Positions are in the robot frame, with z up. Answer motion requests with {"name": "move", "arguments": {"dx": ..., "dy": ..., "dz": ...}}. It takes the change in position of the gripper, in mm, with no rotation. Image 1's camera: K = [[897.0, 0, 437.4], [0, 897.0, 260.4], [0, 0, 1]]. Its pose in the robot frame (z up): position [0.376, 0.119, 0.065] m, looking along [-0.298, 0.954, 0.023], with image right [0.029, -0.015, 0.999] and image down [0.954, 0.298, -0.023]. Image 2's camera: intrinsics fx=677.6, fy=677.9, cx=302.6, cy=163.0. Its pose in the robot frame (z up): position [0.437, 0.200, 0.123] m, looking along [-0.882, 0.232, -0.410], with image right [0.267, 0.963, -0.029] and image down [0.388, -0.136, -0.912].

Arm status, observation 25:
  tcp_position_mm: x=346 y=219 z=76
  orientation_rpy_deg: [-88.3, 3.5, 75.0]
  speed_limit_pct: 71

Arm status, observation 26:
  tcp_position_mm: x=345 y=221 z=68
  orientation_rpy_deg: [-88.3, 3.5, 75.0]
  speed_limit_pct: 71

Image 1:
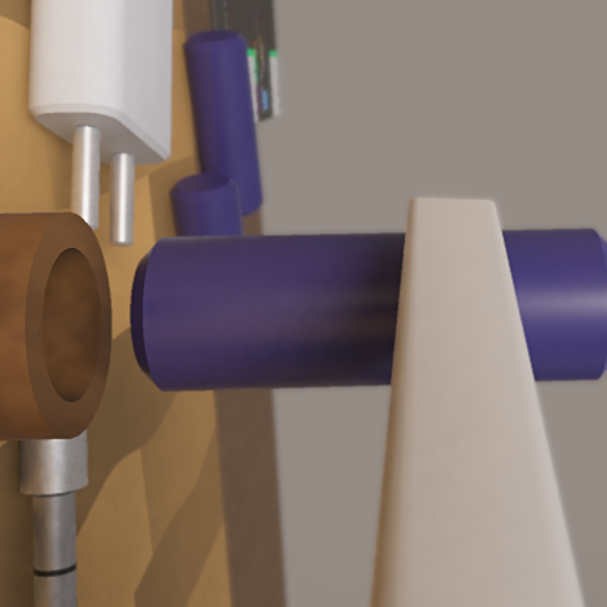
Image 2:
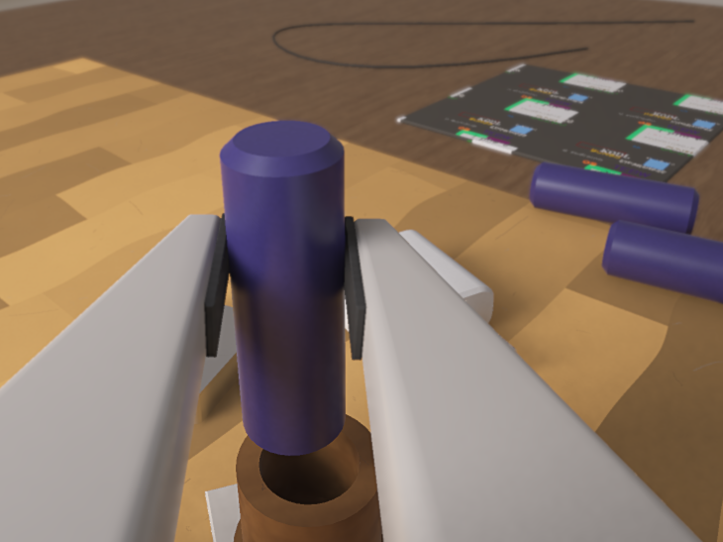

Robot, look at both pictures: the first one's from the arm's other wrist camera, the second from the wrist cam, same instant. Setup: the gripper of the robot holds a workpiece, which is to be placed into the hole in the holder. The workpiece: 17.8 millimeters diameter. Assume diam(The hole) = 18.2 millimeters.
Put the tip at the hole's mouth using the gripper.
{"name": "move", "arguments": {"dx": 0, "dy": 2, "dz": -9}}
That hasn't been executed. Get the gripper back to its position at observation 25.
{"name": "move", "arguments": {"dx": 1, "dy": -2, "dz": 8}}
